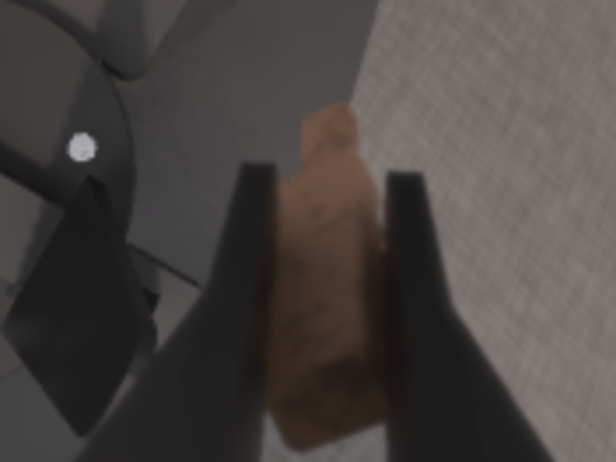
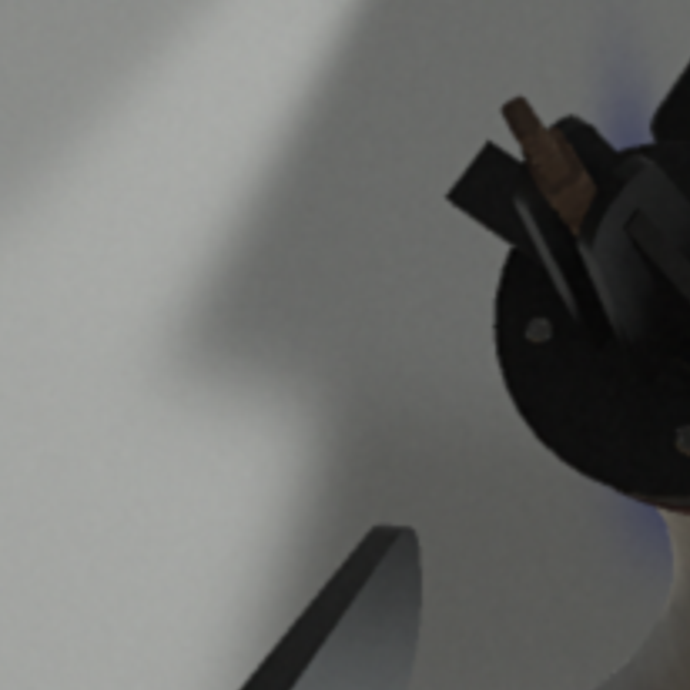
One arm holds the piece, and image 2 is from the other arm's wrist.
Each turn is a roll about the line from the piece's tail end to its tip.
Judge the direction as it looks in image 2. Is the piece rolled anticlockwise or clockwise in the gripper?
Clockwise
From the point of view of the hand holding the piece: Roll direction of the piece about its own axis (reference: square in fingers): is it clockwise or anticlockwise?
Anticlockwise
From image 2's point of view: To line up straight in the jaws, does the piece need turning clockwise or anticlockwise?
Anticlockwise
